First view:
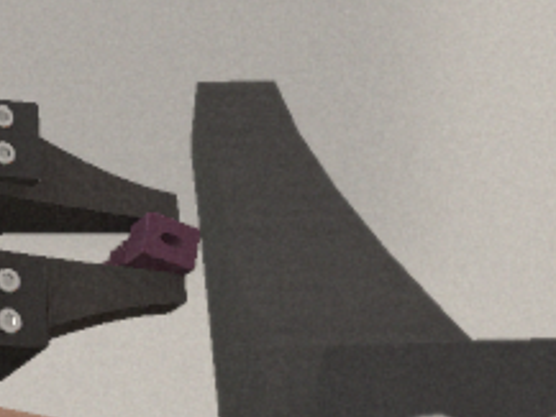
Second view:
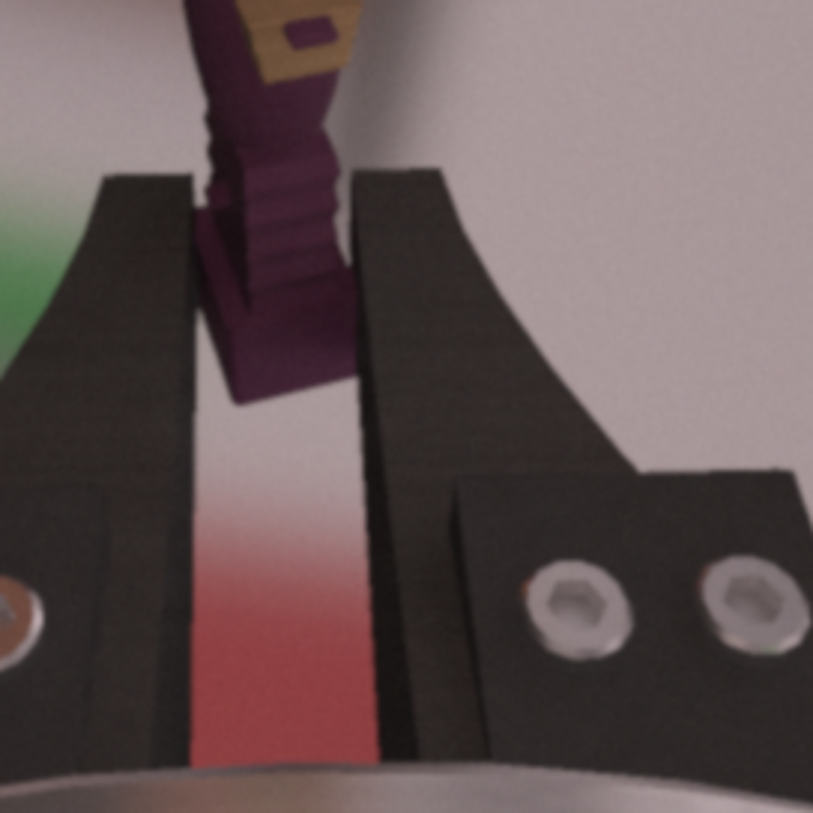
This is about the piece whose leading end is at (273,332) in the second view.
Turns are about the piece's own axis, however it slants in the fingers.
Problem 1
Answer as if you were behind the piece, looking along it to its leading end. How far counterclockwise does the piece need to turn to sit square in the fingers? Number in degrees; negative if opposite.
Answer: -16
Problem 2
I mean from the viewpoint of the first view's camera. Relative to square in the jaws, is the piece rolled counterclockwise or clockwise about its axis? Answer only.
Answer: clockwise
